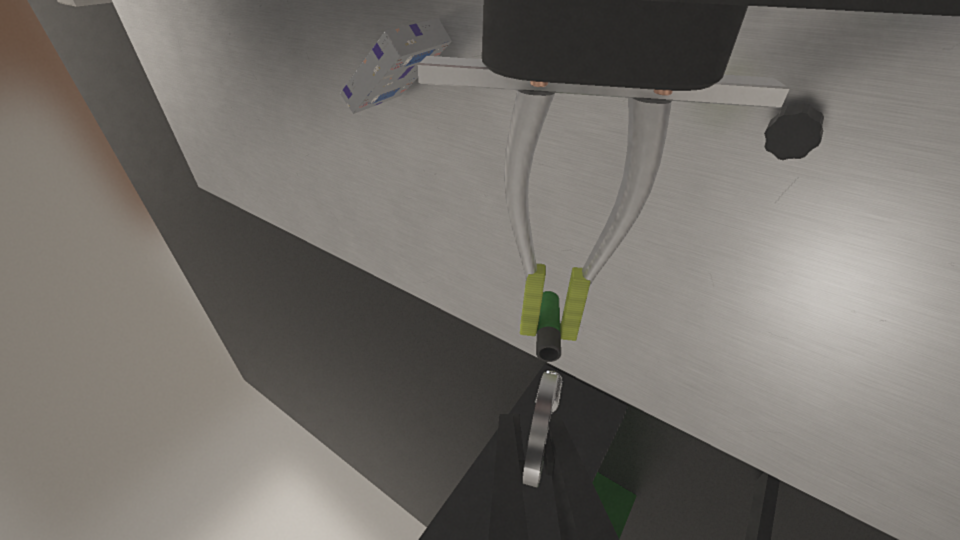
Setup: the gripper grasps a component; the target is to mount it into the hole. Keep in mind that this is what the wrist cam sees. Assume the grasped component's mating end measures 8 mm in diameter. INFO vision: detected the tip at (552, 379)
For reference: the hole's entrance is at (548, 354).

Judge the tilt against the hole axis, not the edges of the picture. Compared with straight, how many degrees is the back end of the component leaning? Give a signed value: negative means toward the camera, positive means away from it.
-15°
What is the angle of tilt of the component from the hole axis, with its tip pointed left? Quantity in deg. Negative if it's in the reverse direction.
-8
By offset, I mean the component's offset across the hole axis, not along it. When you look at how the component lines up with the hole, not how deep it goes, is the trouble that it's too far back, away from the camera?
No
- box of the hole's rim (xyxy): [538, 347, 558, 360]
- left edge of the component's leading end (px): (542, 378)
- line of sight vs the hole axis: 48°
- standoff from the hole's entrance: 20.7 mm
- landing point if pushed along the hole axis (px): (551, 339)
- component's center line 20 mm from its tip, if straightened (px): (552, 425)
